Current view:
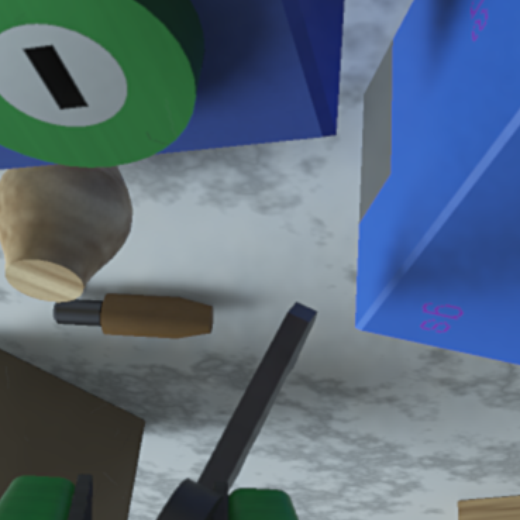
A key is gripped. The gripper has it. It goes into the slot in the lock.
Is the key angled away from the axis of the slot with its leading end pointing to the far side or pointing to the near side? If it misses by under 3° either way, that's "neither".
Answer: Near side
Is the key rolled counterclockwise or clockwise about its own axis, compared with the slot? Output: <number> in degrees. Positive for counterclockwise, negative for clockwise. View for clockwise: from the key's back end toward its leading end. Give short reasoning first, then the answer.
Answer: Across its leading end, its midline runs from [295, 305] to [316, 315]
Matched to the slot, that would run from [295, 307] to [316, 313]
So it's rolled about 19° clockwise
Answer: -19
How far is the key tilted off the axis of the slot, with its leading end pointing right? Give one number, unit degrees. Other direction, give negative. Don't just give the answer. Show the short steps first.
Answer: Leading end at [306, 310]
20 mm back along its center line: [225, 465]
If it were straight, that would be at [293, 481]
The difference has a component of 66.2 px left
At about 9.68 px/mm, that's 66.2 / 9.68 = 6.8 mm
Its back end leans asin(6.8 / 20) = 20° that way, so its leading end points right
Answer: 20
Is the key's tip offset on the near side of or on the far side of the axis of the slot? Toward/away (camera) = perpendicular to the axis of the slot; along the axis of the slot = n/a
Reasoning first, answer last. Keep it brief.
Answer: Leading end at [306, 310], slot at [56, 78]
Gap along the axis ≈ 9.2 mm
Pushed straight in, it lands at [311, 244]
Its miss has a component of 117.5 px to the far side
Scale that way ≈ 5.65 px/mm
Offset = 117.5 / 5.65 = 20.8 mm
Answer: Far side
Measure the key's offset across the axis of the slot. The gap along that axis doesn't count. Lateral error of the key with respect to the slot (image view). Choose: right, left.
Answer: Right
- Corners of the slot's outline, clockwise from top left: [22, 48], [52, 44], [89, 106], [60, 109]
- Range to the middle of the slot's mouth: 9.2 cm
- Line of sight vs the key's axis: 64°
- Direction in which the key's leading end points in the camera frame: [0.44, -0.75, 0.48]
